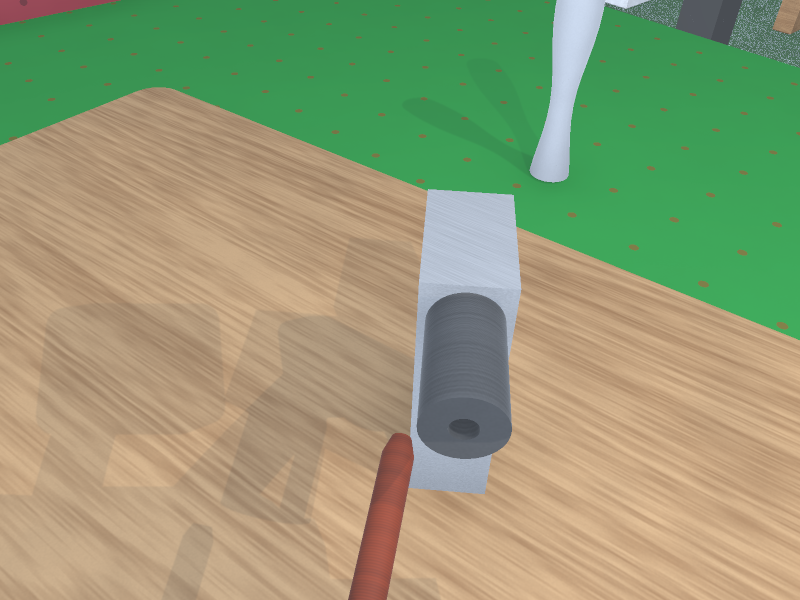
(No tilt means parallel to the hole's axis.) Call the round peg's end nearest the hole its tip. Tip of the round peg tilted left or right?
Right
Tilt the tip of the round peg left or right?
Left
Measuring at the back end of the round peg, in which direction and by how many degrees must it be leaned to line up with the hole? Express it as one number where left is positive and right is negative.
-6.0°
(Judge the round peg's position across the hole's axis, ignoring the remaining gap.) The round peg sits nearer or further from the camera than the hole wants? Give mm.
Nearer, 3.9 mm.
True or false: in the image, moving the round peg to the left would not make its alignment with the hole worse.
False
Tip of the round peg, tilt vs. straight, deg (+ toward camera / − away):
8.2°
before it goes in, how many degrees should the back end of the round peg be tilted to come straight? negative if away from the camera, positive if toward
+8.2°
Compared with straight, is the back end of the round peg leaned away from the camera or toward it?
Away from the camera
